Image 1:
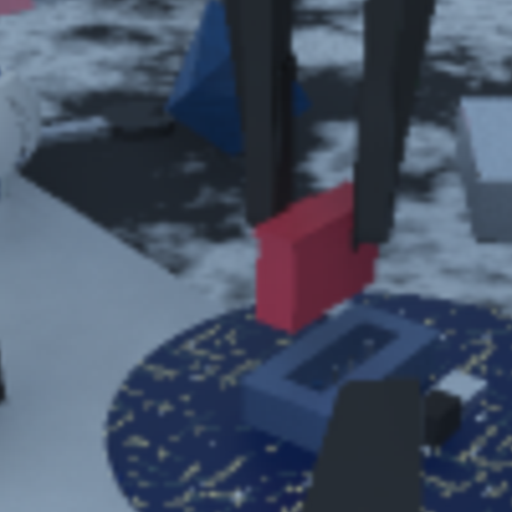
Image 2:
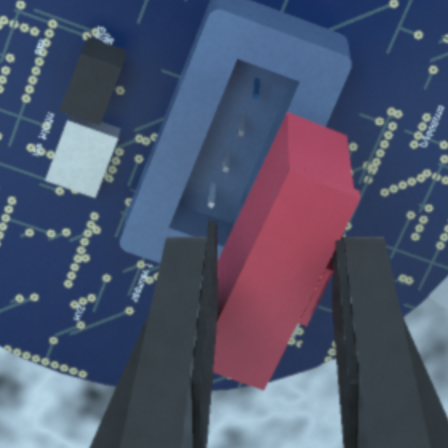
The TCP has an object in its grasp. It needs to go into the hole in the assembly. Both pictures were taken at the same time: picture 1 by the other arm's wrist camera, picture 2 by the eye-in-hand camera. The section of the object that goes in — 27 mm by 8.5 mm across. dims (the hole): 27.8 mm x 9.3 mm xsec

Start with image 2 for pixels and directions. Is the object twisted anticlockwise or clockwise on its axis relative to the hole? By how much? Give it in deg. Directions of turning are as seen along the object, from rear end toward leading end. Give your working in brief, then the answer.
Across its leading end, its midline runs from (247, 196) to (305, 219)
Matched to the hole, that would run from (246, 197) to (305, 218)
So it's rolled about 2° clockwise
Answer: clockwise, 2 deg
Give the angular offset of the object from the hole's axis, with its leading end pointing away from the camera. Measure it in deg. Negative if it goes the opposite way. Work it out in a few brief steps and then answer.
If it were straight, the object would be seen about 27° from end-on
It's seen about 27° from end-on
Its rear end leans 27 - 27 = 0°
Answer: 0
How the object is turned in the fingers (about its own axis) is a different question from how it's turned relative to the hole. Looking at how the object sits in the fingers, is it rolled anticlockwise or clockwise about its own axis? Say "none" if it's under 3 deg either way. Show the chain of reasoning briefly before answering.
Across its leading end, its midline runs from (247, 196) to (305, 219)
Square in the fingers, that would run from (244, 208) to (307, 208)
So it's rolled about 23° clockwise
Answer: clockwise
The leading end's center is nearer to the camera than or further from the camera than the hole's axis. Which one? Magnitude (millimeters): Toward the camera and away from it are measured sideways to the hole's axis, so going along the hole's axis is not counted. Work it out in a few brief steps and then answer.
Image 2: leading end at (276, 208), hole at (232, 156)
Image 1: leading end at (318, 301), hole at (343, 355)
Let g be the gap along the axis, d the offset away from image 2's camera, and s the offset to the right in image 2
s ≈ 6.2 mm
In image 2 it looks 6.5 mm out along the axis: 0.42 g + 0.91 d - 0.04 s = 6.5
In image 1 it looks 10.3 mm out along the axis: 0.86 g + 0.49 d + 0.12 s = 10.3
Solving: g = 9.3 mm, d = 3.1 mm
Answer: further, 3.1 mm
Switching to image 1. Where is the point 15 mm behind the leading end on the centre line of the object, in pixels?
(320, 232)
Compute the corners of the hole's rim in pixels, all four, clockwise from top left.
(281, 377), (363, 320), (402, 334), (322, 393)
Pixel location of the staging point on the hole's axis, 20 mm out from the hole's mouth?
(347, 264)
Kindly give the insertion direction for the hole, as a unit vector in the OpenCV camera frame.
[-0.05, 0.89, 0.46]
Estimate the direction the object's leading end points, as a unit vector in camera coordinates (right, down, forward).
[-0.05, 0.89, 0.46]
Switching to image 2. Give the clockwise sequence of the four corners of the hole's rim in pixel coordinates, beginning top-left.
(237, 58), (300, 81), (228, 248), (168, 227)
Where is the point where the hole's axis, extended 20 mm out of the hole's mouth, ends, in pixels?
(227, 223)
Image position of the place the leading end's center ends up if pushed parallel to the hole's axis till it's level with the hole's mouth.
(276, 177)
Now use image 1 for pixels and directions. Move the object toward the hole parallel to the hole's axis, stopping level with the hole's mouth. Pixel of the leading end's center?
(316, 342)
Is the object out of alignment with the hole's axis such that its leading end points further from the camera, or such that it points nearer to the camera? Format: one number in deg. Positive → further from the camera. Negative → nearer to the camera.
0
